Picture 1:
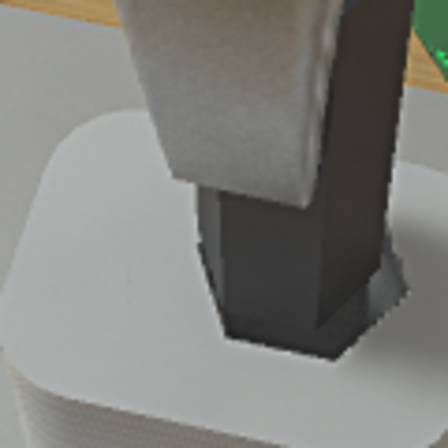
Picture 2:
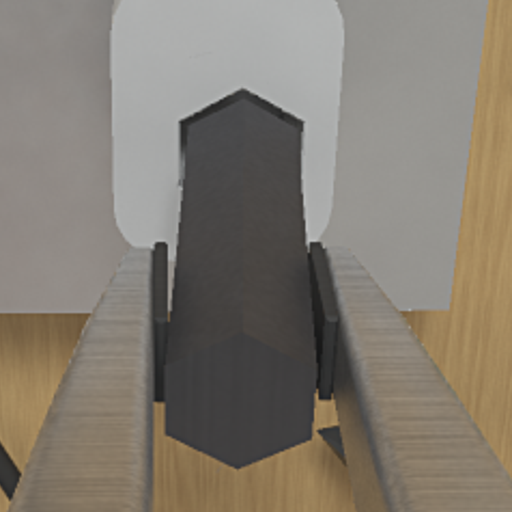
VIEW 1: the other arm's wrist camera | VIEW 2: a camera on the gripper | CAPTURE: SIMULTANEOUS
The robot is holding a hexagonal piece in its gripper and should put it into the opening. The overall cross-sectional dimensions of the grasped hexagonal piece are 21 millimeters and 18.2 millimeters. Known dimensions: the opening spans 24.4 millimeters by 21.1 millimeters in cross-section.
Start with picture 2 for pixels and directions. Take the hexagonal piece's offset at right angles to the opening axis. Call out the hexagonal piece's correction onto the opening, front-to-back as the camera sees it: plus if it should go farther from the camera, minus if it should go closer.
+1.8 mm

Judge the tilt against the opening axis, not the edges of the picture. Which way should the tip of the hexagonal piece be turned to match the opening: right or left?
Left

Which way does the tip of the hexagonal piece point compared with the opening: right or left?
Right
